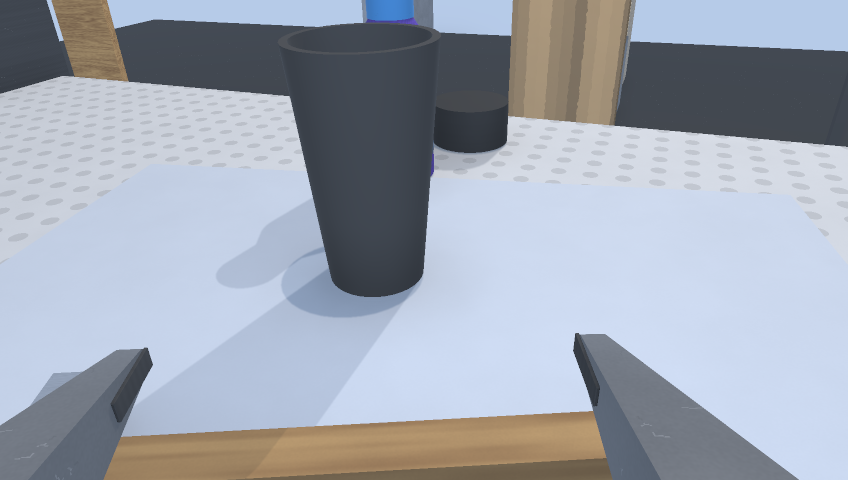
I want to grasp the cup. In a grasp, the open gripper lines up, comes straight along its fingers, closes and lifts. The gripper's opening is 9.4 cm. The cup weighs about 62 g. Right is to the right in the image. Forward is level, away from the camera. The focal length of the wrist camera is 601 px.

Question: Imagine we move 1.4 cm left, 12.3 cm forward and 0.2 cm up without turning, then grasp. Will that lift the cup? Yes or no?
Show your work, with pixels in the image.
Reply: Open fingertips: [235, 150] and [471, 143]
Their height above the table: 7.2 cm
Way in: clear.
The fingers overlap it by 0.7 cm from their tips.
They only catch its edge, so the first finger pushes it aside.
Answer: No

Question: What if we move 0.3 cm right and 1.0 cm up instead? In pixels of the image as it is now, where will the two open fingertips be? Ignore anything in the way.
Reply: [151, 319] and [590, 305]

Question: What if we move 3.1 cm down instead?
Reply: [181, 452] and [561, 439]

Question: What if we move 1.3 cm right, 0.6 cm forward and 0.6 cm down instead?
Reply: [221, 358] and [619, 345]

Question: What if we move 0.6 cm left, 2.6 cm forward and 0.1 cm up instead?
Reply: [164, 286] and [527, 274]

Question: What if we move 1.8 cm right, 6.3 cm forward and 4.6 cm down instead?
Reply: [306, 338] and [575, 329]

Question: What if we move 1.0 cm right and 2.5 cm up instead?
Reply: [167, 257] and [633, 242]

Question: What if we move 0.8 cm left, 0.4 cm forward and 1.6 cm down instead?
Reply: [143, 396] and [532, 383]

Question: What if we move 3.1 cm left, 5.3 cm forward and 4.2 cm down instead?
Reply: [150, 350] and [433, 341]
